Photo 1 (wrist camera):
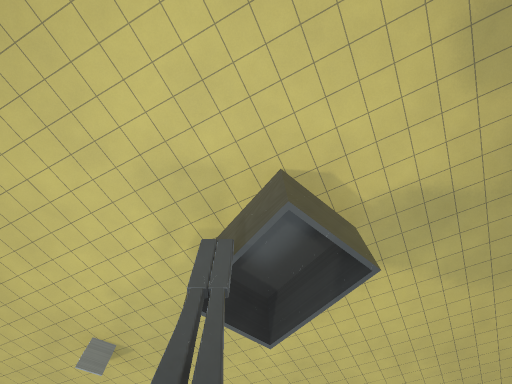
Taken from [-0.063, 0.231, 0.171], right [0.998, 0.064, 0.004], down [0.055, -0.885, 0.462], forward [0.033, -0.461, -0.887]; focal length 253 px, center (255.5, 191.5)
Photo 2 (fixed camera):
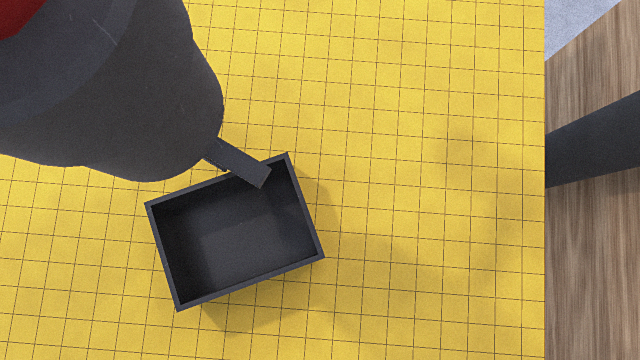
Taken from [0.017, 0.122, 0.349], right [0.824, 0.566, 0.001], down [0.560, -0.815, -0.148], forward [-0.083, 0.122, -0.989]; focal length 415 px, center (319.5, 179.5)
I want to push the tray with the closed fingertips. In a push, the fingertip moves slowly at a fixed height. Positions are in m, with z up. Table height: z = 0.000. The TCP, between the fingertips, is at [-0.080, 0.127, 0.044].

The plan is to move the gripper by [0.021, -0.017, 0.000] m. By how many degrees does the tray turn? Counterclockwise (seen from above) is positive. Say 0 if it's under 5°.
0

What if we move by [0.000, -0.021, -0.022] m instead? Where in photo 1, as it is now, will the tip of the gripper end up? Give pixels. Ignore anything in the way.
[221, 246]
